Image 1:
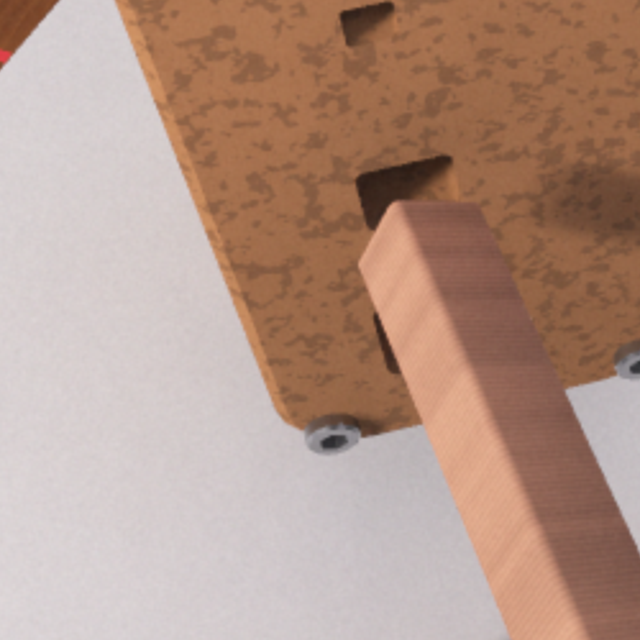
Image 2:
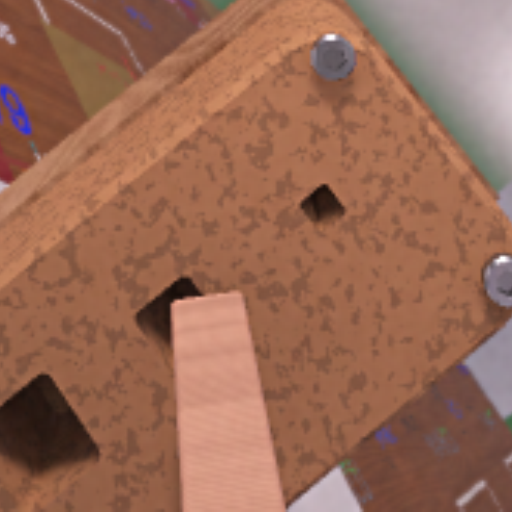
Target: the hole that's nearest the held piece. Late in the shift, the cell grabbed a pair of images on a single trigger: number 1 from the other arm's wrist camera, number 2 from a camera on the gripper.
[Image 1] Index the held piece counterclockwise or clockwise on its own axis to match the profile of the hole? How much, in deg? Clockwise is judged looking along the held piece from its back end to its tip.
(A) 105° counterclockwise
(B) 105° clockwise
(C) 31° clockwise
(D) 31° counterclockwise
D
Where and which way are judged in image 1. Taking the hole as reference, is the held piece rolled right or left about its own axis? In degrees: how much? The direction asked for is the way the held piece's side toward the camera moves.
Right, 31°
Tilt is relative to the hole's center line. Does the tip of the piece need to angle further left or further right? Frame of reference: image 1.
Further right
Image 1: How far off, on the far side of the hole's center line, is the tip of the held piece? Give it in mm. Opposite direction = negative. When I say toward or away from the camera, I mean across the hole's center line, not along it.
-6
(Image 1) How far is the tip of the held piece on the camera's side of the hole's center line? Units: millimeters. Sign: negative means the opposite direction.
6
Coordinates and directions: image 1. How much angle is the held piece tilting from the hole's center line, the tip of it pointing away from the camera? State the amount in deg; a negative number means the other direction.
1
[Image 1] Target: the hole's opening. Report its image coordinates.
(409, 193)
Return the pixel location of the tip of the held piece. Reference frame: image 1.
(418, 235)
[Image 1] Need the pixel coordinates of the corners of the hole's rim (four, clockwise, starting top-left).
(353, 175), (452, 152), (464, 211), (368, 233)
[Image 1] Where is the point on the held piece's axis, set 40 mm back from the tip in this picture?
(573, 590)
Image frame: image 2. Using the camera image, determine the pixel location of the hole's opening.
(180, 325)
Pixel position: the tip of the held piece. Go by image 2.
(211, 333)
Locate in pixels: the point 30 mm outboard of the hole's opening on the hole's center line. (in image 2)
(164, 470)
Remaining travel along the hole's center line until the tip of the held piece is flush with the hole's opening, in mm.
9 mm
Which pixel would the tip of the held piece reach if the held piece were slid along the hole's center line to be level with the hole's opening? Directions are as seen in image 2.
(212, 298)
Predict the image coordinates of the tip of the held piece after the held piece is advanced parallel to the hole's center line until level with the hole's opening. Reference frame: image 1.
(400, 158)
